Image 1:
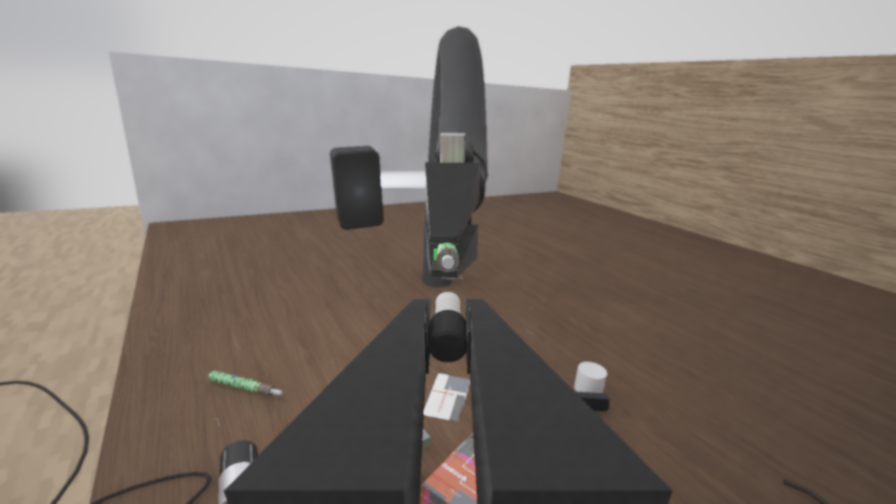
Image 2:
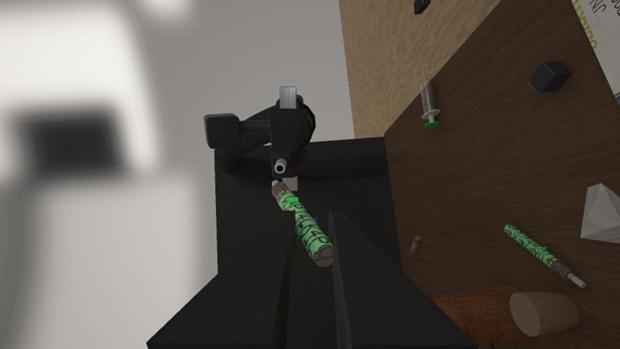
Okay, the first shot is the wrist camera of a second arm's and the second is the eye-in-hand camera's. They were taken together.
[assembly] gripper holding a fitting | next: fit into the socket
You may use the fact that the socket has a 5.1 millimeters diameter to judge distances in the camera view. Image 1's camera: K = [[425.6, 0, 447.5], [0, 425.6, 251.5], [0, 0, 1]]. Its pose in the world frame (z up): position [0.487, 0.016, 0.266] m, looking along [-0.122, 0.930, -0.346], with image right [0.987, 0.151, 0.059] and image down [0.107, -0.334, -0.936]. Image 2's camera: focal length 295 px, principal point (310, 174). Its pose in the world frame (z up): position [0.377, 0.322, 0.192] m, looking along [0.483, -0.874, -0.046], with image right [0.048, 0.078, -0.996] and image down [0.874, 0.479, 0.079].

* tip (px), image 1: (447, 263)
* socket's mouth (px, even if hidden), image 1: (447, 301)
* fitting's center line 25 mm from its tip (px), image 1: (447, 257)
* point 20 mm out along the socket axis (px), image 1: (447, 272)
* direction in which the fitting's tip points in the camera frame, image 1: [0.01, 0.08, -1.00]
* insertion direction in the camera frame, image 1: [0.00, 0.42, -0.91]
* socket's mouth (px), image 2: (279, 168)
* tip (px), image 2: (275, 183)
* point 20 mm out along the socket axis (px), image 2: (276, 178)
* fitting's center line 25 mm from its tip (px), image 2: (286, 199)
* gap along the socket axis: 28.1 mm
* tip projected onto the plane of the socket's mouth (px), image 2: (280, 168)
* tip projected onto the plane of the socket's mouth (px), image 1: (447, 302)
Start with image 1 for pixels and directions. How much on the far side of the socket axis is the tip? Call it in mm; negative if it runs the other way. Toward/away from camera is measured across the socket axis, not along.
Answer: 0.1
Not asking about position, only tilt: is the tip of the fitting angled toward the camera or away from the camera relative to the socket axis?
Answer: toward
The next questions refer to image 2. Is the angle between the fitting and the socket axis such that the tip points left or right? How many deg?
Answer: left, 19 degrees
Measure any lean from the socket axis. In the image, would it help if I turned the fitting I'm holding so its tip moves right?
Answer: Yes
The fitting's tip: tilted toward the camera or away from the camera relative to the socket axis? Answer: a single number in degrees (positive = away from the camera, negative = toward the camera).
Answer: 7
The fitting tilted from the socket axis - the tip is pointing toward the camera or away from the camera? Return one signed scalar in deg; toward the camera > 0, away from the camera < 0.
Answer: -7
